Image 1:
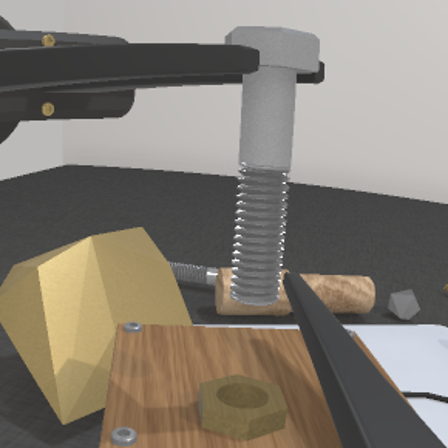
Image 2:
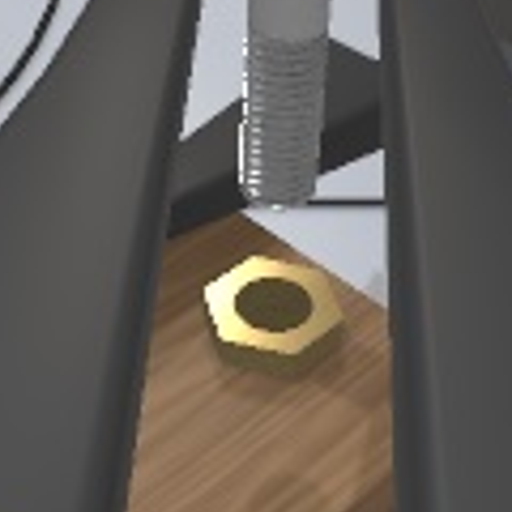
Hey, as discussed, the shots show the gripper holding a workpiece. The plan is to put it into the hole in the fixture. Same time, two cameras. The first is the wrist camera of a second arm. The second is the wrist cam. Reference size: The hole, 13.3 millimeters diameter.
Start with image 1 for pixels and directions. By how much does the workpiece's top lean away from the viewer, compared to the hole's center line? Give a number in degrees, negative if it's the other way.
1
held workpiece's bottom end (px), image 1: [253, 298]
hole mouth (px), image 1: [242, 395]
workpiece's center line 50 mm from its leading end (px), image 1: [269, 79]
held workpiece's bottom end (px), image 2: [277, 187]
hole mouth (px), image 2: [273, 304]
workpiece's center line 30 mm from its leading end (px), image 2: [288, 23]
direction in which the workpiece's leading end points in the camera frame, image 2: [-0.06, 0.85, 0.53]
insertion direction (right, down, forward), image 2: [-0.07, 0.85, 0.52]
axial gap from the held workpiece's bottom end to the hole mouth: 25.4 mm
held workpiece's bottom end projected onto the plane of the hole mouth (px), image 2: [269, 305]
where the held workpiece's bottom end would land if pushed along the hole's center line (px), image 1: [243, 394]
